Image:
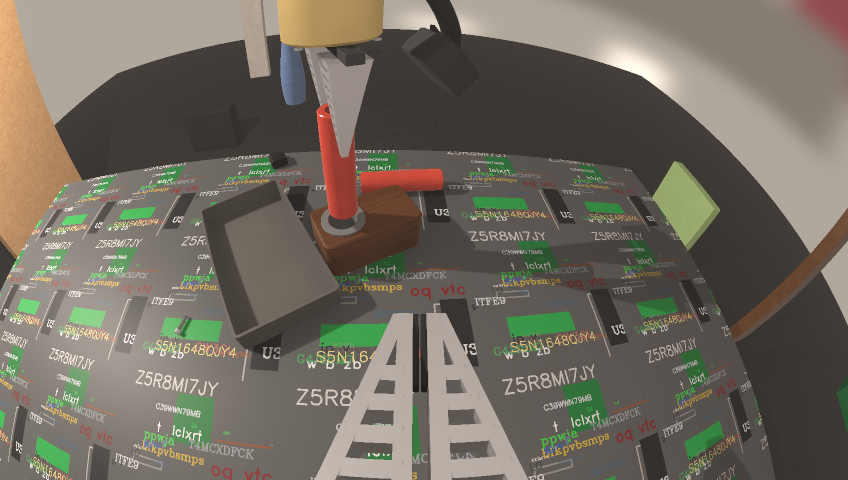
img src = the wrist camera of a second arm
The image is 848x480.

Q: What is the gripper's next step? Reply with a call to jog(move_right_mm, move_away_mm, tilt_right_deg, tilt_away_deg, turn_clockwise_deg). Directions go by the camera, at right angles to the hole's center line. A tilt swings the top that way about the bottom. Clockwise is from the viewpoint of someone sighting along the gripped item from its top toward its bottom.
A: jog(-1.2, 2.3, 0, 1, 0)
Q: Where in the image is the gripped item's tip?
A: (343, 209)
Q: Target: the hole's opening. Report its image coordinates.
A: (343, 218)
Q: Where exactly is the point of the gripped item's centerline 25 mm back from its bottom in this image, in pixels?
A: (341, 185)
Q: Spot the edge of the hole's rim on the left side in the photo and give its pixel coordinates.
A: (328, 220)
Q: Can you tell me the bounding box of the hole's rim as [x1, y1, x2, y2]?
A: [328, 208, 357, 228]
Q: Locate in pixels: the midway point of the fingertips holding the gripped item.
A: (337, 144)
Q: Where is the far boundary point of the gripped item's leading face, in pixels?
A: (342, 199)
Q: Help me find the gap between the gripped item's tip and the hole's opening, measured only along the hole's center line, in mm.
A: 12.8
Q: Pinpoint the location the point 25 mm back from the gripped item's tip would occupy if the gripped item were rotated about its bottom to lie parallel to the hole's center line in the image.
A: (341, 185)
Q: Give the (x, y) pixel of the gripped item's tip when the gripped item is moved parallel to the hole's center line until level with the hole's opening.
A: (344, 219)
